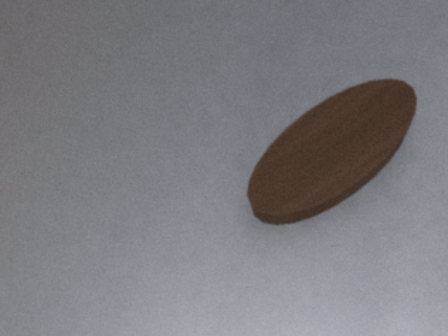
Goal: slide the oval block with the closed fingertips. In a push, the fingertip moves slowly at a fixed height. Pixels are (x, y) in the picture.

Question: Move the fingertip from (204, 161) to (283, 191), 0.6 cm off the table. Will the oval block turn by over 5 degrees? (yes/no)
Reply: yes
